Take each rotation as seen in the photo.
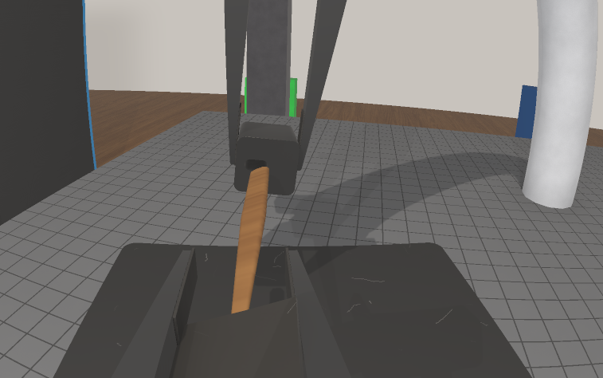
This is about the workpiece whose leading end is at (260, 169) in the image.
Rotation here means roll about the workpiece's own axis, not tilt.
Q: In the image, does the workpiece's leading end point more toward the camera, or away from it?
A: away

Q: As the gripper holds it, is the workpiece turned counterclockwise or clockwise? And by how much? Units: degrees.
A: 20° counterclockwise
